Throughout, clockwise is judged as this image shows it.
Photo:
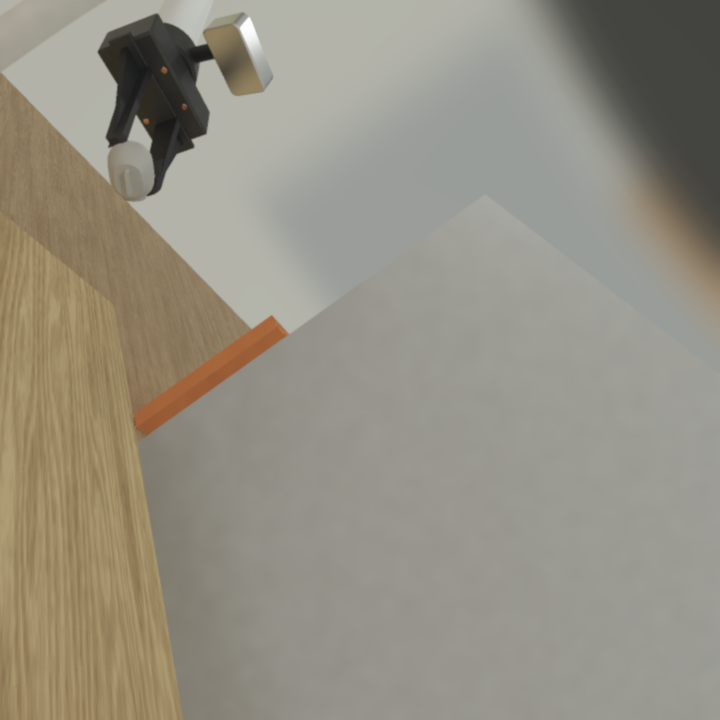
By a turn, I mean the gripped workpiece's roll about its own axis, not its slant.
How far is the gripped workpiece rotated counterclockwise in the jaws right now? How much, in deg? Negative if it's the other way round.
-26.0
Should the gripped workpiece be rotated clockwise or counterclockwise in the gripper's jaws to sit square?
Counterclockwise
